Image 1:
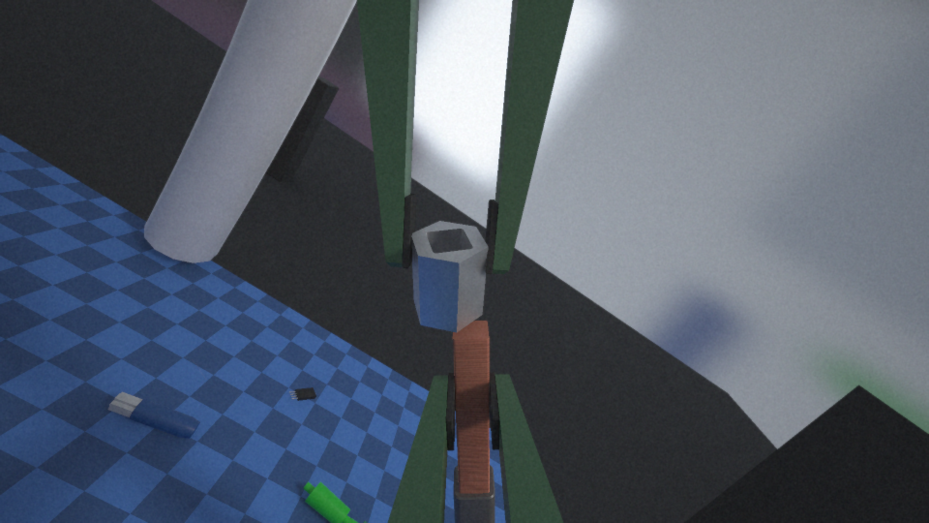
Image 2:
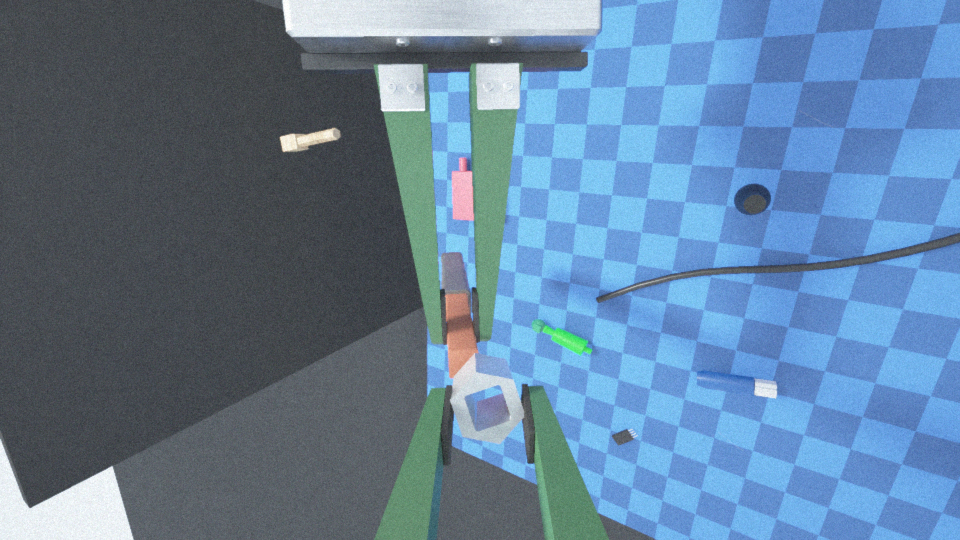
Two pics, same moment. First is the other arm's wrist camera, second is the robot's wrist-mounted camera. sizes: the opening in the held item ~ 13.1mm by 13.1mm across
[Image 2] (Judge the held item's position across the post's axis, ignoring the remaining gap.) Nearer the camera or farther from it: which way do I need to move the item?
Nearer the camera.
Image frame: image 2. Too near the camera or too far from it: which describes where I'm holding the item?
Too far from it.
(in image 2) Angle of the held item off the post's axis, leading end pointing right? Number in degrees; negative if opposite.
2
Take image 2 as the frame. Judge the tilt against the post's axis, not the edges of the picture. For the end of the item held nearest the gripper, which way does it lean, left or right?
left
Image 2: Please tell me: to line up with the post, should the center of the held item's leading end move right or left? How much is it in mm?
7.6 mm left
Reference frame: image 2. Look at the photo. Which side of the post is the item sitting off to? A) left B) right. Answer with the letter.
B
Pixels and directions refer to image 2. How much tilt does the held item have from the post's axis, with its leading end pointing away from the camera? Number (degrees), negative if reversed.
15
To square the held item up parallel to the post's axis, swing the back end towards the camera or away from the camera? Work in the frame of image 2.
away
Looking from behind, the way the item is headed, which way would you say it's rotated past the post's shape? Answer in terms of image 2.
Counterclockwise.
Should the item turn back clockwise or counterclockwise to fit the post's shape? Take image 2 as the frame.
clockwise
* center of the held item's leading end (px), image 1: (447, 308)
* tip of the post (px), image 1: (470, 329)
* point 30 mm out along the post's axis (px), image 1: (468, 251)
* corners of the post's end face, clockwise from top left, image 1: (453, 321), (487, 320), (489, 338), (452, 339)
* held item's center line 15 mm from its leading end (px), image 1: (448, 275)
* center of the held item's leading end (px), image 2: (485, 382)
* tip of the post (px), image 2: (463, 364)
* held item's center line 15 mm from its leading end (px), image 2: (486, 394)
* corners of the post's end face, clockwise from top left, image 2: (447, 351), (478, 349), (479, 376), (449, 378)
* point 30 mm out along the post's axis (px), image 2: (468, 406)
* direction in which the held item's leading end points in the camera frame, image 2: [-0.02, -0.02, 1.00]
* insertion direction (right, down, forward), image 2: [-0.09, -0.27, 0.96]
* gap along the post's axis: 5.7 mm
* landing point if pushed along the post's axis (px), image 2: (483, 375)
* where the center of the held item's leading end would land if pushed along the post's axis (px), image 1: (448, 322)
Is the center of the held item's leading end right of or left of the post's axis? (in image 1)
left
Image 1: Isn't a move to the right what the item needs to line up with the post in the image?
Yes
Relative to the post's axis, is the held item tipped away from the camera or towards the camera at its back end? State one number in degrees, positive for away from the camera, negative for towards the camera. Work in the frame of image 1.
-15
